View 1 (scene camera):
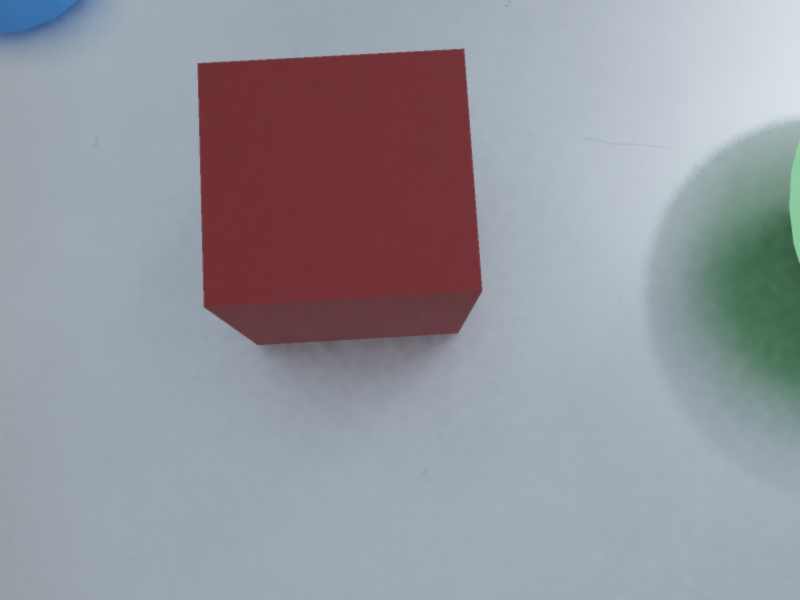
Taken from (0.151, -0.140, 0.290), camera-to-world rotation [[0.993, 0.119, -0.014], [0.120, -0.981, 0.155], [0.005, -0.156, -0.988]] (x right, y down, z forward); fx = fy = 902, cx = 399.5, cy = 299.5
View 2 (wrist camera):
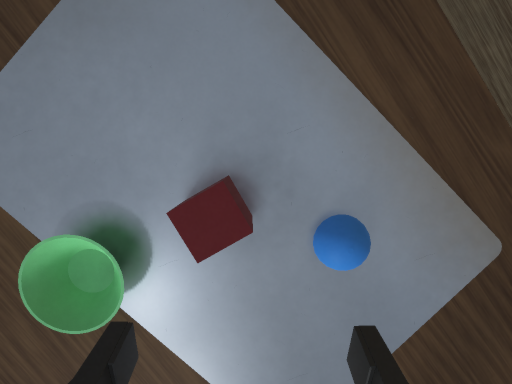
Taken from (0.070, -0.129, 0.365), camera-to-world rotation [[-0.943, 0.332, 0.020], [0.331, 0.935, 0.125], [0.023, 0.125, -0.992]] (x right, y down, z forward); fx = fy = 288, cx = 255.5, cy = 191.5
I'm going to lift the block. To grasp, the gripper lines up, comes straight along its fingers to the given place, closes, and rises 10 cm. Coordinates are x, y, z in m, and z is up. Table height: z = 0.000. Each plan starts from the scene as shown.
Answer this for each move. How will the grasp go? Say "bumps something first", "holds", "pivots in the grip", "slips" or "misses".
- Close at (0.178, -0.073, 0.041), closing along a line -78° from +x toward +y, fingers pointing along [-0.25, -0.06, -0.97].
misses
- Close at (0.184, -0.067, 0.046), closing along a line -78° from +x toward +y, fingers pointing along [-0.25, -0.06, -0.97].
misses
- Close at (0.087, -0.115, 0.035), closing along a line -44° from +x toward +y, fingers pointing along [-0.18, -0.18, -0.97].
slips
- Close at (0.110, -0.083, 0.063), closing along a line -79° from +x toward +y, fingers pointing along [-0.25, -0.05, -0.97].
holds
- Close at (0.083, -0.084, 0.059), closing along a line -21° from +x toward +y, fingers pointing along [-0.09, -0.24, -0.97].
bumps something first
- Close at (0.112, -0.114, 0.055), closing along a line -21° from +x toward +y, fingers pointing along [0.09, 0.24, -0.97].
slips
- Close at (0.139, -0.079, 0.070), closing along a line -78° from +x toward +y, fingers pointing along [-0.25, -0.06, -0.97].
holds
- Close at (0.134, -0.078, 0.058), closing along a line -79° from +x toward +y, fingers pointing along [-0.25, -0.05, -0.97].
holds
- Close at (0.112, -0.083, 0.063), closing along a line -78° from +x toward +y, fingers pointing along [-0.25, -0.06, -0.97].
holds
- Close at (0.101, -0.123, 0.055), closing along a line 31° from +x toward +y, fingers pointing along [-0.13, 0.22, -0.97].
bumps something first
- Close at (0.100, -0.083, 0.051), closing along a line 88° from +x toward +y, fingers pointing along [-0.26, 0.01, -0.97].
holds
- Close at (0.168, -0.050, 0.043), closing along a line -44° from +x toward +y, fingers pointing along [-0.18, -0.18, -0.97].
slips
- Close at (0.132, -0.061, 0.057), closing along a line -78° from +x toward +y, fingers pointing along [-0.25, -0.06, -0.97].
holds
